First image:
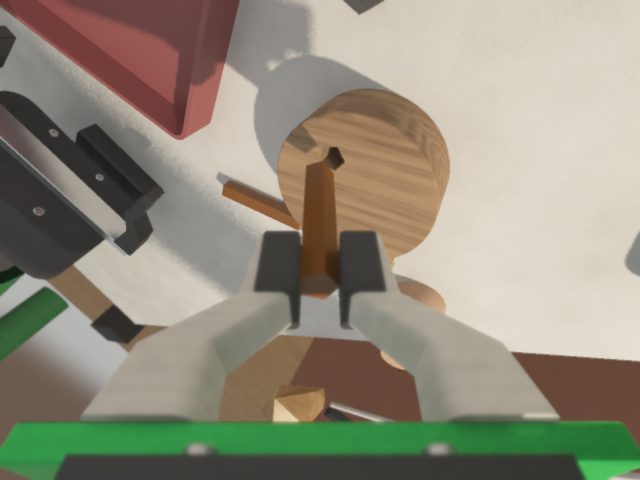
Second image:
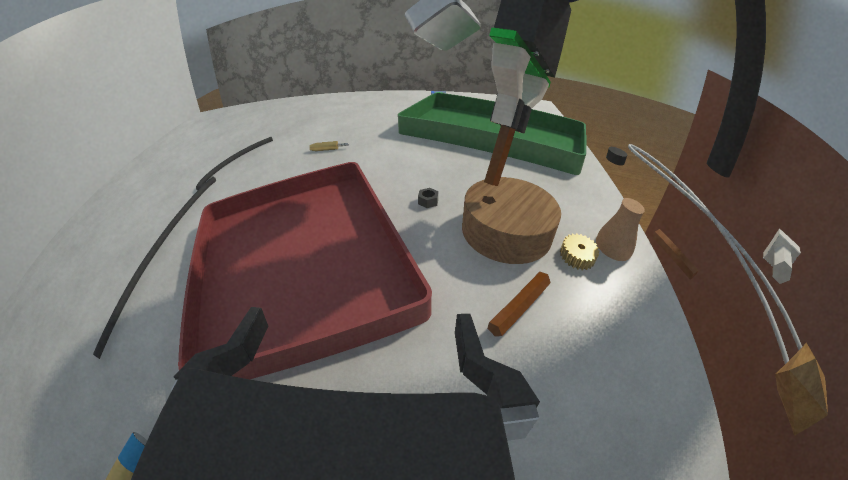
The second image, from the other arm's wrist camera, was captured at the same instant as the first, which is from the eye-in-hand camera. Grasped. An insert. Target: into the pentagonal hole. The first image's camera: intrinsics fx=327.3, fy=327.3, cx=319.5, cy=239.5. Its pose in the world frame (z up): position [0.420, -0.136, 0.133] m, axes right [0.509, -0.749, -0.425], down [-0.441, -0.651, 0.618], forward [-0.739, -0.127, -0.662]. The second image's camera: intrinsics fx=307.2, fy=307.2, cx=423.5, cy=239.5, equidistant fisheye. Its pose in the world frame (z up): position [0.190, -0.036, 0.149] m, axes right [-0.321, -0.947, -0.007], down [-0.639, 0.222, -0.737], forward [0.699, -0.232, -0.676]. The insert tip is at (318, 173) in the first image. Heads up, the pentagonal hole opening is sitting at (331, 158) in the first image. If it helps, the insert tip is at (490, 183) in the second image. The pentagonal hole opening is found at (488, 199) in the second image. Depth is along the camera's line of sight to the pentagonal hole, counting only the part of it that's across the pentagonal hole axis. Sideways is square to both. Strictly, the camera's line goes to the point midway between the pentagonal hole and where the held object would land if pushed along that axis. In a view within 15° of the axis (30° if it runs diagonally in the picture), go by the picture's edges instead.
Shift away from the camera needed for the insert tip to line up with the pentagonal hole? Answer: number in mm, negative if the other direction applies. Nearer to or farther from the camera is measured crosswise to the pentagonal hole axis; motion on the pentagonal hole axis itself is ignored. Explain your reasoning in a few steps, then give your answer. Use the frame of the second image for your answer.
The second image: leading end at (490, 183), pentagonal hole at (488, 199)
The first image: leading end at (318, 173), pentagonal hole at (331, 158)
Let g be the gap along the axis, d the offset away from the second image's camera, and s the offset to the right in the second image
s ≈ -0.4 mm
In the second image it looks 11.3 mm out along the axis: 0.83 g + 0.56 d = 11.3
In the first image it looks 7.2 mm out along the axis: 0.59 g - 0.68 d + 0.43 s = 7.2
Solving: g = 13.2 mm, d = 0.6 mm
So: -0.6
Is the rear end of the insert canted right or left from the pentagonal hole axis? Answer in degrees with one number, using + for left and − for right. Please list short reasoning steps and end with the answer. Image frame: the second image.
Leading end at (490, 183)
30 mm back along its center line: (503, 141)
If it were straight, that would be at (495, 143)
The difference has a component of 7.7 px right
At about 1.53 px/mm, that's 7.7 / 1.53 = 5.0 mm
Its rear end leans asin(5.0 / 30) = 10° that way, so its leading end points left
So: -10
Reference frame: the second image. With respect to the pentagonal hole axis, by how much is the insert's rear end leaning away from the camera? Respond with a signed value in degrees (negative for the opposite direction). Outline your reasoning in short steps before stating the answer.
If it were straight, the insert would be seen about 59° from end-on
It's seen about 82° from end-on
Its rear end leans 82 - 59 = 23° away from the camera, so its leading end points toward the camera
So: 23
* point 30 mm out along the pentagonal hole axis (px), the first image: (295, 199)
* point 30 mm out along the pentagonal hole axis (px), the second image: (493, 162)
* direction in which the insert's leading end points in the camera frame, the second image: [-0.25, 0.90, 0.36]
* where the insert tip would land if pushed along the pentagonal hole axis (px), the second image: (488, 199)
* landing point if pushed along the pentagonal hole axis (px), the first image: (333, 157)
